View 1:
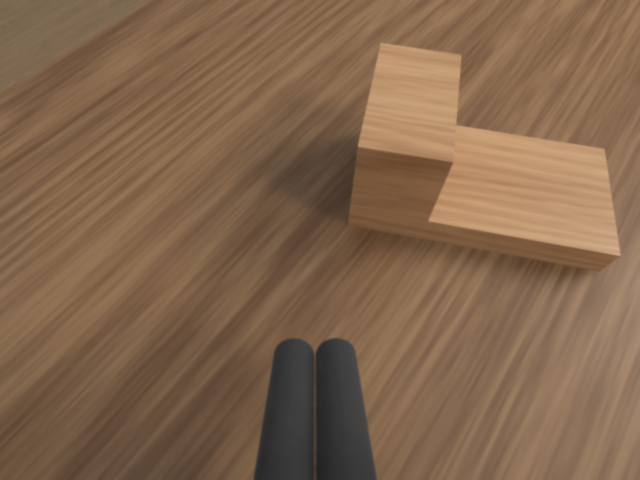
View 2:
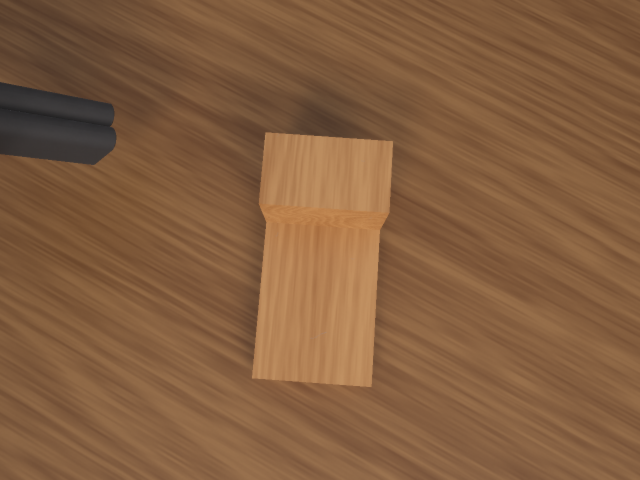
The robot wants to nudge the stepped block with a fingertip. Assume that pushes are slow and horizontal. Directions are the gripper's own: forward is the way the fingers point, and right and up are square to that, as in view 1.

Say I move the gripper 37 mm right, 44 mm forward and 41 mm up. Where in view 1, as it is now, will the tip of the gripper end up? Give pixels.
[438, 170]

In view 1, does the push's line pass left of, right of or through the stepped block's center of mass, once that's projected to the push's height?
Through it

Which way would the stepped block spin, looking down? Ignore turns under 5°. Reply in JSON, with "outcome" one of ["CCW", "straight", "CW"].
{"outcome": "straight"}
